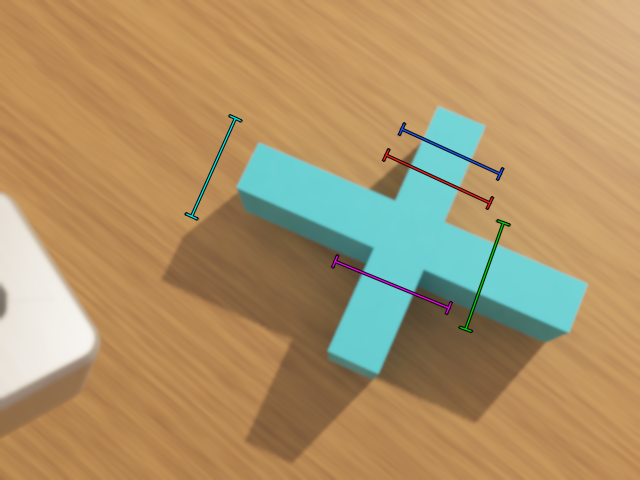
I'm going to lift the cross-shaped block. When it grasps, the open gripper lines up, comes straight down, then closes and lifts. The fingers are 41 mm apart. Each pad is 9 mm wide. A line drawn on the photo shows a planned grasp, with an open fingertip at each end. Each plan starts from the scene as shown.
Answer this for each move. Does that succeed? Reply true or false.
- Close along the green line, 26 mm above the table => true
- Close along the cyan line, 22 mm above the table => false
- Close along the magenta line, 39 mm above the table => false
